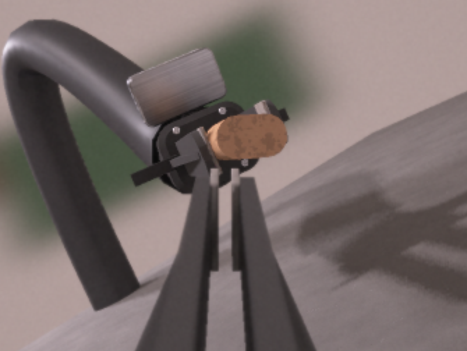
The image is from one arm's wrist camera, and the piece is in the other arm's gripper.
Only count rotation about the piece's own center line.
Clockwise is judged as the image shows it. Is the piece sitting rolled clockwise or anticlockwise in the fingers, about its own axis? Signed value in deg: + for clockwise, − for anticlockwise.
20
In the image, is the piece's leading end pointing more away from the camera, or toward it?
Toward
